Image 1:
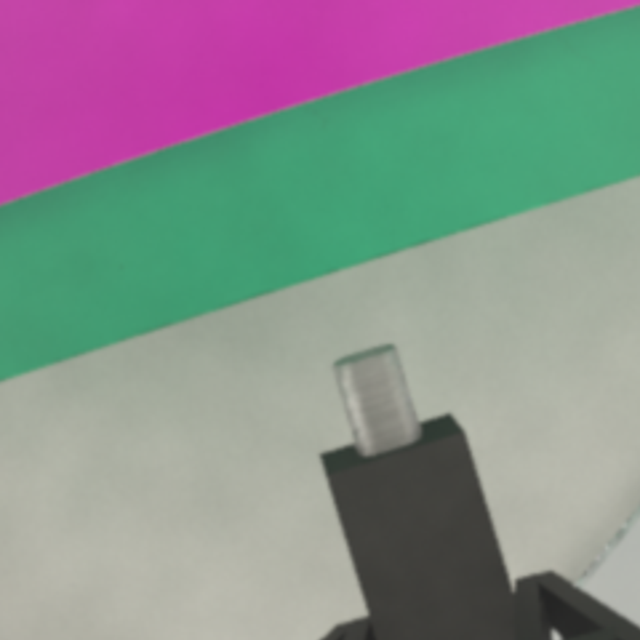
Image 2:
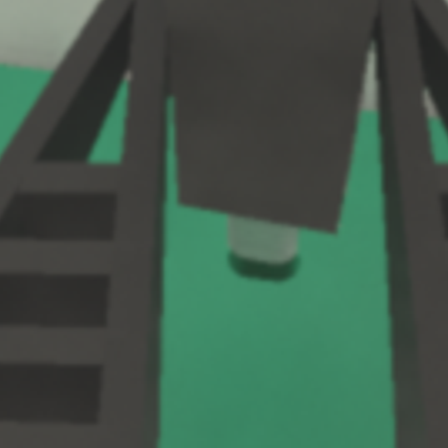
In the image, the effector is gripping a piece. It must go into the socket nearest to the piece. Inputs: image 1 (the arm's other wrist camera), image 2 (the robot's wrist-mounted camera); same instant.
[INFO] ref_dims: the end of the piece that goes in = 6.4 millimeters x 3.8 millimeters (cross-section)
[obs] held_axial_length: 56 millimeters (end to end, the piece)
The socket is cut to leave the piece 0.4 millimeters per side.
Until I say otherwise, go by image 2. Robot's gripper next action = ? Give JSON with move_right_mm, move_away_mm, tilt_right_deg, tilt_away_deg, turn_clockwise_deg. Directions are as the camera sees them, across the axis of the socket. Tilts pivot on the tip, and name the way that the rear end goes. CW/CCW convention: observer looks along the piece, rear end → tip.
{"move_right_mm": 0.2, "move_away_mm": 6.0, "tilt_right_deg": -1, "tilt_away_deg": 1, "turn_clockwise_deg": -3}
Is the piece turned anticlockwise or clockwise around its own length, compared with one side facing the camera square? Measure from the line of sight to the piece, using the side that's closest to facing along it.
clockwise
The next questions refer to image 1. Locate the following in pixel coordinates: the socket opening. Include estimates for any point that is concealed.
(328, 224)
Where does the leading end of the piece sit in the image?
(363, 354)
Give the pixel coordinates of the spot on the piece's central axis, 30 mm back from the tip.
(447, 631)
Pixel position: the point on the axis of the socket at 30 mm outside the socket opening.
(418, 503)
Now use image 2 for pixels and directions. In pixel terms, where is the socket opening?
(264, 260)
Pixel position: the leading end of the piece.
(262, 243)
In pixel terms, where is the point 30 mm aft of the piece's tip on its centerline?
(275, 19)
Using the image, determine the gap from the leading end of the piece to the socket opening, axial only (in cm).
1.2 cm
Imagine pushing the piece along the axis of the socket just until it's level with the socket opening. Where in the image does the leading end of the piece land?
(260, 311)
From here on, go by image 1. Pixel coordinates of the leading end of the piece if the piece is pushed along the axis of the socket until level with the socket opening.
(324, 233)
